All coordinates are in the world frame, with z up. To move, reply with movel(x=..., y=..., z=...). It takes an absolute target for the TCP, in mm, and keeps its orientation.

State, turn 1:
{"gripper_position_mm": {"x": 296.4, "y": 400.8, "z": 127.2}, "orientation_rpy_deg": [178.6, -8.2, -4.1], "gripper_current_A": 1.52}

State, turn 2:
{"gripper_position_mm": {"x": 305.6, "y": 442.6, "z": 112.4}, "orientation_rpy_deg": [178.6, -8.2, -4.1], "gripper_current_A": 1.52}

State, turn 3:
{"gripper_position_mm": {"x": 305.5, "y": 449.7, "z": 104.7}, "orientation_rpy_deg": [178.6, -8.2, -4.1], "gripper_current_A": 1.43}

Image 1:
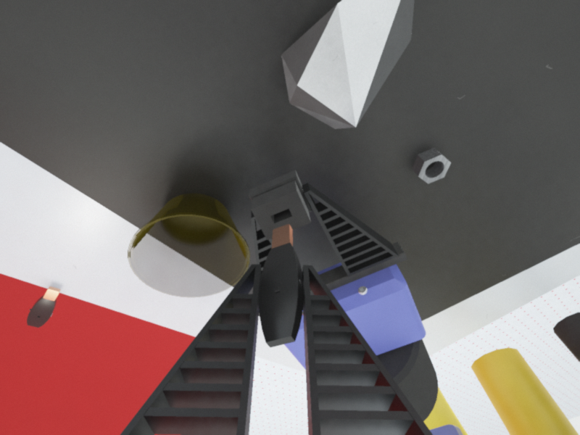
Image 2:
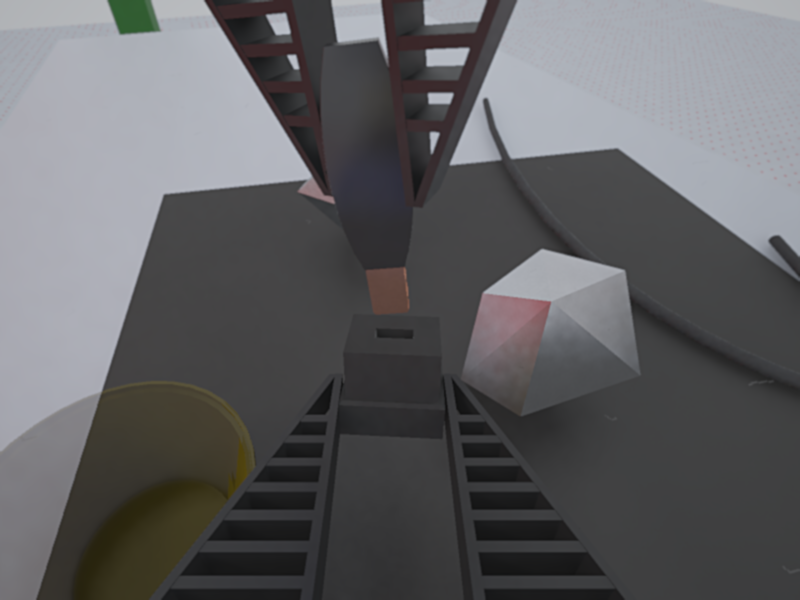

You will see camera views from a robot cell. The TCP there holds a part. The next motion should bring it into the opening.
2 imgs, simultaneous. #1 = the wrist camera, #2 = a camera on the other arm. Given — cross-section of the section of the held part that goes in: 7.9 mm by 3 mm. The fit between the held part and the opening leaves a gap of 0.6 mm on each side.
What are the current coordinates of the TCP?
{"x": 305.5, "y": 449.7, "z": 104.7}
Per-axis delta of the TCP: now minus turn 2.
{"x": -0.1, "y": 7.1, "z": -7.7}
